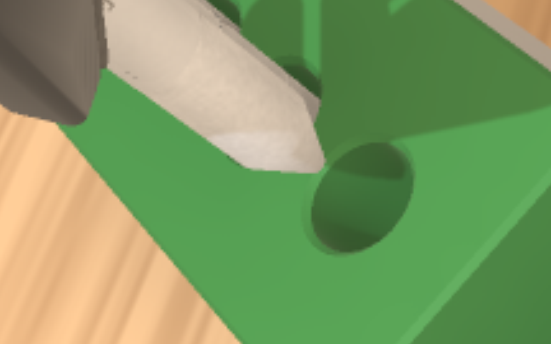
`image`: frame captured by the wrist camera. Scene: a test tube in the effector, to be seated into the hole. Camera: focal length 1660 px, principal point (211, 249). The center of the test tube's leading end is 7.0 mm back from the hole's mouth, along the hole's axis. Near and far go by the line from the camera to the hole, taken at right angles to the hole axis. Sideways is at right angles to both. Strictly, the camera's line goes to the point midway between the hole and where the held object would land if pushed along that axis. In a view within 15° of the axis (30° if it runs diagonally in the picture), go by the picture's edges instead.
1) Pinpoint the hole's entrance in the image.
(356, 193)
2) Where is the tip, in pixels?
(315, 163)
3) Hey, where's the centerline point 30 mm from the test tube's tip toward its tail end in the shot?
(119, 13)
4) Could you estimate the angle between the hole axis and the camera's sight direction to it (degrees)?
44°
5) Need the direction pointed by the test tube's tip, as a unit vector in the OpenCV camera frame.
[0.61, 0.40, 0.68]
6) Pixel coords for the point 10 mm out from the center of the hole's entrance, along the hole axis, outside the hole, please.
(300, 150)
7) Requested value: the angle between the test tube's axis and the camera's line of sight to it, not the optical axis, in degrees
46°
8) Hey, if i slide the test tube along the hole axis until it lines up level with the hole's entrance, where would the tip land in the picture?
(355, 193)
